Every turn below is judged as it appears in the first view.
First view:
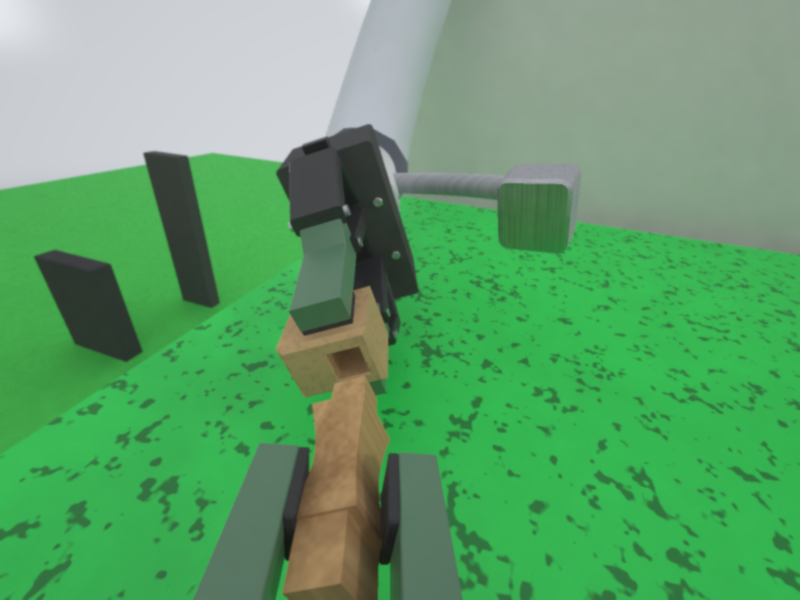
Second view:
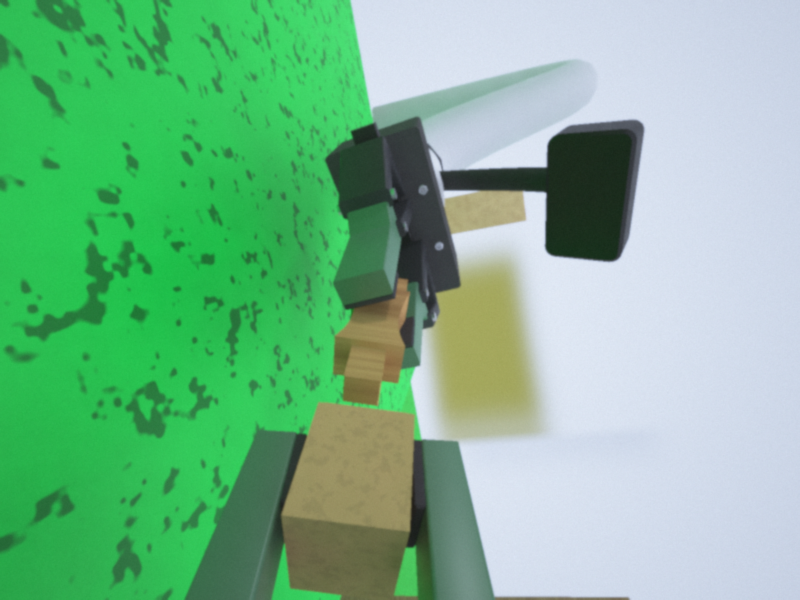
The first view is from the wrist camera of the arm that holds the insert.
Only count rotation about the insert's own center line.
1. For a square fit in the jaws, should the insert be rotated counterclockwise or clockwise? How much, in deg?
clockwise, 25°
